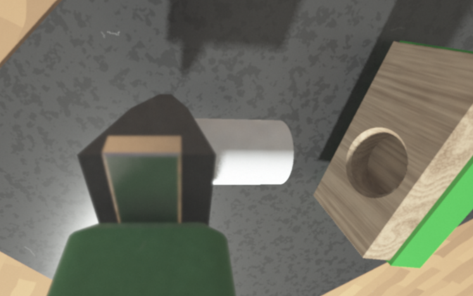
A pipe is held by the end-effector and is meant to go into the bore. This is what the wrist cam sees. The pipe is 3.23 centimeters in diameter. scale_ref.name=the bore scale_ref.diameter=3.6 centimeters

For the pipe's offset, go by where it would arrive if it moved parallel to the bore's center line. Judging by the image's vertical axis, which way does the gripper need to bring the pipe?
Up
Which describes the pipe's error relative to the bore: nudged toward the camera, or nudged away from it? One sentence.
It's nudged toward the camera.
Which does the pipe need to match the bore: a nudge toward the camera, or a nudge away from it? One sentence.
It needs a nudge away from the camera.
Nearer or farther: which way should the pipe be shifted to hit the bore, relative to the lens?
Farther
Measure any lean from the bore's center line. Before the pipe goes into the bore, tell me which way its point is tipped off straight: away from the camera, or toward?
Toward
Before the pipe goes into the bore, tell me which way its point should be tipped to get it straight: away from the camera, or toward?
Away
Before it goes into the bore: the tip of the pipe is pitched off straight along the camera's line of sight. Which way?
Toward the lens
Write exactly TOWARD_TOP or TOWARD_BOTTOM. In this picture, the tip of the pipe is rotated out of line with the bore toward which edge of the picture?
TOWARD_TOP
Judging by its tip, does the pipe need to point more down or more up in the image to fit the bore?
down
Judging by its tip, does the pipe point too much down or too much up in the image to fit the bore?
up
